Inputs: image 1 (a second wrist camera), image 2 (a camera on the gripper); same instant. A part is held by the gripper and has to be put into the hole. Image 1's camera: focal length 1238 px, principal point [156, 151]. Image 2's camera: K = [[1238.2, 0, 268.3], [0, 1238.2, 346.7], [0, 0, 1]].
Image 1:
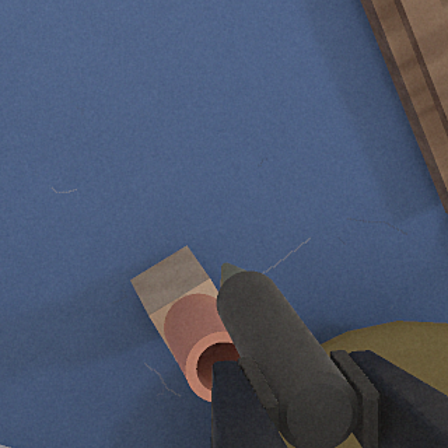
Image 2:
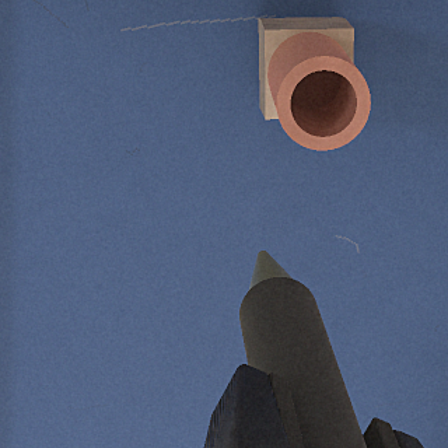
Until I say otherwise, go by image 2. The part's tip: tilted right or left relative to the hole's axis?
left

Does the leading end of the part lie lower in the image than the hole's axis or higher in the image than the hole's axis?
lower

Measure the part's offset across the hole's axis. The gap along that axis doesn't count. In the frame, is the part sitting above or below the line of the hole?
Below

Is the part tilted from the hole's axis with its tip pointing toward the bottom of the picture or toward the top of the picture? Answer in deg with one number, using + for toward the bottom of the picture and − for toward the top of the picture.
-2

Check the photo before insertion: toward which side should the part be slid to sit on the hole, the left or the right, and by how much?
The right, 8.5 mm

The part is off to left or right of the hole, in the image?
Left

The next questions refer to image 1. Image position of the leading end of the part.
[226, 267]

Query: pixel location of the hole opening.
[222, 367]

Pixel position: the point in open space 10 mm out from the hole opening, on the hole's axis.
[235, 388]

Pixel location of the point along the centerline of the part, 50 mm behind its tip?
[293, 373]

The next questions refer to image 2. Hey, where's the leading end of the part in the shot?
[263, 256]

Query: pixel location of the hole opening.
[323, 103]

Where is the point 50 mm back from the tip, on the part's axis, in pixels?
[311, 436]

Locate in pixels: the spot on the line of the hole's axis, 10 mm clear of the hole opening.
[331, 119]

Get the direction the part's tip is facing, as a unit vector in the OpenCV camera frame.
[-0.09, -0.40, 0.91]

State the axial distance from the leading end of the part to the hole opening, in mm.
9.4 mm

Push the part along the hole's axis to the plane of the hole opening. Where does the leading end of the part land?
[259, 235]

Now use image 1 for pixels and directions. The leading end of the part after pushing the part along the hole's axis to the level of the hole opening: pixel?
[214, 252]
